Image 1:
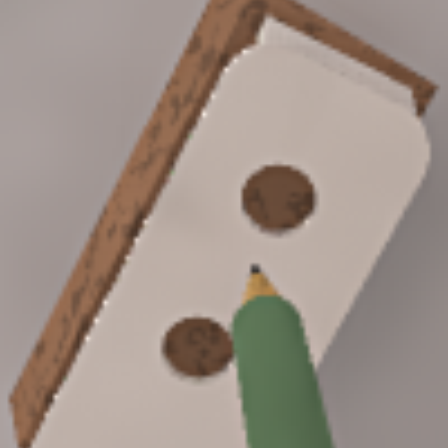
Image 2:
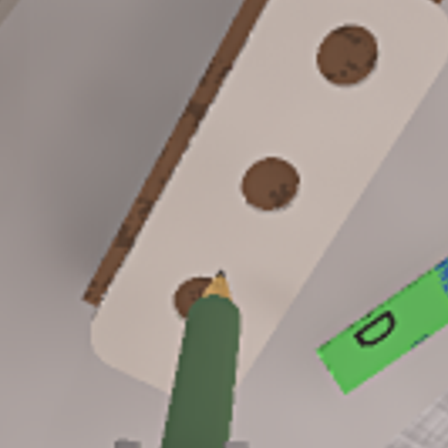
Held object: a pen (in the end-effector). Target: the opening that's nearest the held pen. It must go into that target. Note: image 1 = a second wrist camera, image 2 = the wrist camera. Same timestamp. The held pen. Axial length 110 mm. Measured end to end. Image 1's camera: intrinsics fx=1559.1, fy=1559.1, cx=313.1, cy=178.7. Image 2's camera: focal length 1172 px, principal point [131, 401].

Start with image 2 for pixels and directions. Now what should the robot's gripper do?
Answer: Tilt the pen's tail end 6° right, pivoting on its leading end. Shift the pen 5 mm left and 8 mm away from the camera. Then guide it straight in.
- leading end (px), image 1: [255, 268]
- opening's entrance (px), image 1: [278, 200]
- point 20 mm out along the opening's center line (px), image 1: [275, 246]
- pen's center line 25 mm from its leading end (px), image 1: [268, 335]
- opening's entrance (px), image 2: [201, 302]
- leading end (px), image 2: [221, 272]
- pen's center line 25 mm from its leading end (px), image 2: [213, 325]
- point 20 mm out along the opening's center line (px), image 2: [204, 345]
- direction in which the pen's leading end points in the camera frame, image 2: [0.12, -0.46, 0.88]
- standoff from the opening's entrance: 5 mm
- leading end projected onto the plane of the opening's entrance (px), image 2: [219, 262]
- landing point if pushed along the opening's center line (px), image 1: [256, 255]
